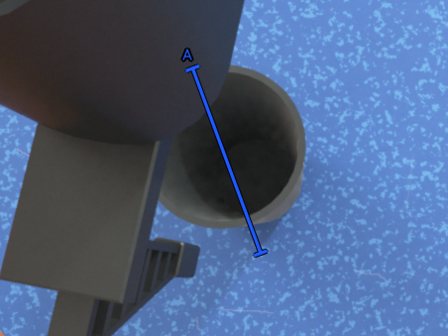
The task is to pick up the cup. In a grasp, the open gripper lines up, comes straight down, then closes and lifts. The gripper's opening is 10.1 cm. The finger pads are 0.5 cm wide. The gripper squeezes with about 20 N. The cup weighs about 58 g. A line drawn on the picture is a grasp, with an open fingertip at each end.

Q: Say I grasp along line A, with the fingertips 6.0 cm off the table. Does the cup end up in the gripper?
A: Yes
